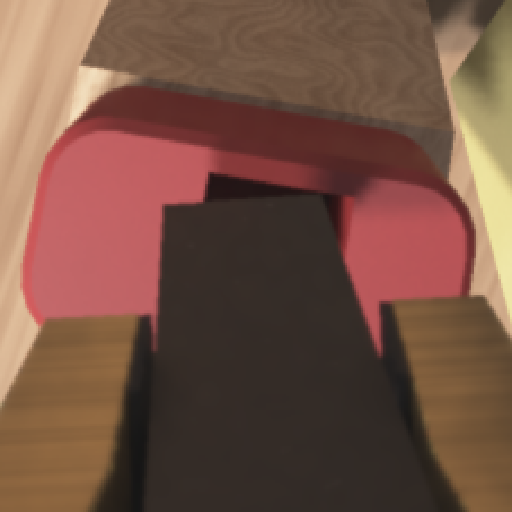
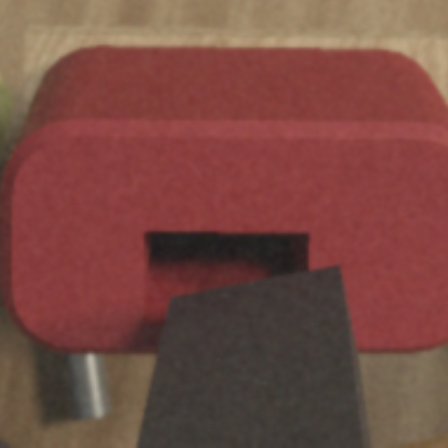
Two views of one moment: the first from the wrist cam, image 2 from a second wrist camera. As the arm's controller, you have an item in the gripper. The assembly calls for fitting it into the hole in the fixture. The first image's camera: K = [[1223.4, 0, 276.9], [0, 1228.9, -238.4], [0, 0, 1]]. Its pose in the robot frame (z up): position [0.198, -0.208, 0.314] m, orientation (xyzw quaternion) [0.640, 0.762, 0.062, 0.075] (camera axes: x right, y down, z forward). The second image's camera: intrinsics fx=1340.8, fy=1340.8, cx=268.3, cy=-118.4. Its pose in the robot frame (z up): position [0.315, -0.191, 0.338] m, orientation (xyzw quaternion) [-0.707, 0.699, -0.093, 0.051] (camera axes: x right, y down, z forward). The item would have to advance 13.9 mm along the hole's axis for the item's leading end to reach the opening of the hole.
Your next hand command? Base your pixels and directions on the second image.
Tilt the item's back end 3° to the right and 5° further from the camera, pivoting on its tip. Roll it 13° clockwise, as seen from its back end. Shift the item 4.4 mm to the left and 0.9 mm nearer to the camera. Then slide it straight in.
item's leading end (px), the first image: [244, 246]
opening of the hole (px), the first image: [273, 230]
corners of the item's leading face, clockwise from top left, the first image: [163, 204], [320, 194], [324, 287], [166, 299]
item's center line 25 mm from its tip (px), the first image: [254, 319]
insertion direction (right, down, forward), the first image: [-0.02, 0.14, 0.99]
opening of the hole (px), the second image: [226, 278]
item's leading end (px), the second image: [264, 329]
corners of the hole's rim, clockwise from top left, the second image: [144, 231], [309, 231], [306, 324], [143, 324]
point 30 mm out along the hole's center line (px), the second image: [232, 392]
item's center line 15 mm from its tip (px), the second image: [263, 381]
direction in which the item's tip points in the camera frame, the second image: [0.01, -0.06, 1.00]
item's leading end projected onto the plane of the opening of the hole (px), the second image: [259, 281]
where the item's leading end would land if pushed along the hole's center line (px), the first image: [244, 222]
